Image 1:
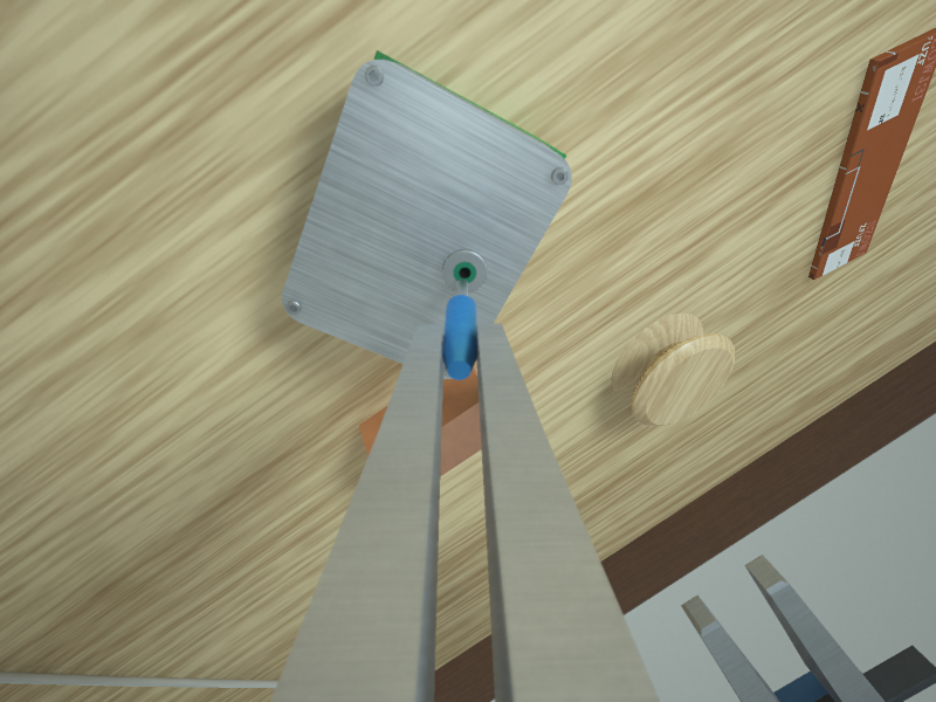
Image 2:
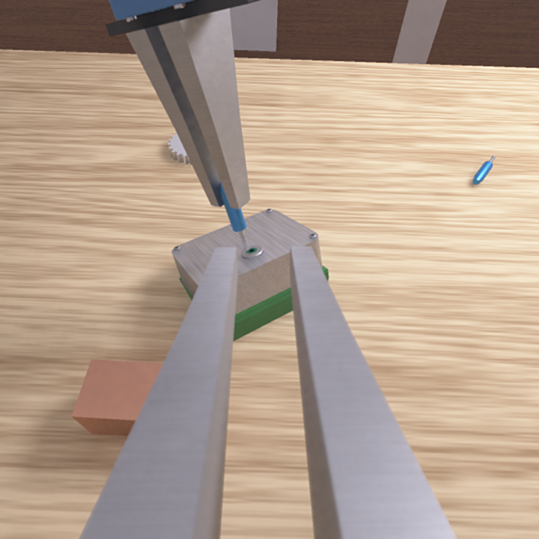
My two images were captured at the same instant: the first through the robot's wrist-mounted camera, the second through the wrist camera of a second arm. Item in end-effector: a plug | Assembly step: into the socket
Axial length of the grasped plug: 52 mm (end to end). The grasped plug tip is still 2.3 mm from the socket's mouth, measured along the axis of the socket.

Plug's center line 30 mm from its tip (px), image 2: (234, 212)
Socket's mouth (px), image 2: (251, 250)
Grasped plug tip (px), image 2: (247, 249)
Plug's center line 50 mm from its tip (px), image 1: (459, 366)
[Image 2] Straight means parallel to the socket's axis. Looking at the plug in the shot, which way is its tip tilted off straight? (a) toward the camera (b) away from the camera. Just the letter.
b
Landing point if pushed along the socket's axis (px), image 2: (247, 252)
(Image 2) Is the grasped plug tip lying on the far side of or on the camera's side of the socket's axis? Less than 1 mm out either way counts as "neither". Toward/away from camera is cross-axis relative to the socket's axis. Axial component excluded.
Camera's side
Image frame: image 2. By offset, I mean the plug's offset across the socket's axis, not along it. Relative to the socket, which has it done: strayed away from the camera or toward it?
toward
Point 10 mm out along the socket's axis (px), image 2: (248, 238)
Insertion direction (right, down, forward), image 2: [0.18, 0.83, 0.53]
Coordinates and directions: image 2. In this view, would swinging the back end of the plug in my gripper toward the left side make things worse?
Yes
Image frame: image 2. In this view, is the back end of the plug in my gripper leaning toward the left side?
Yes
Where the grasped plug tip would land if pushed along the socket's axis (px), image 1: (462, 281)
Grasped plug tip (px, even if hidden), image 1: (462, 283)
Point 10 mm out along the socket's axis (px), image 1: (465, 283)
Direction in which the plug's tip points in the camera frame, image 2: [0.24, 0.79, 0.57]
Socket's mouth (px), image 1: (464, 272)
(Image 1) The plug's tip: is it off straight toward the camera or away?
Toward, by 4°.
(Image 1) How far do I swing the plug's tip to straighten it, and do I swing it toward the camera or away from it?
4°, away from the camera
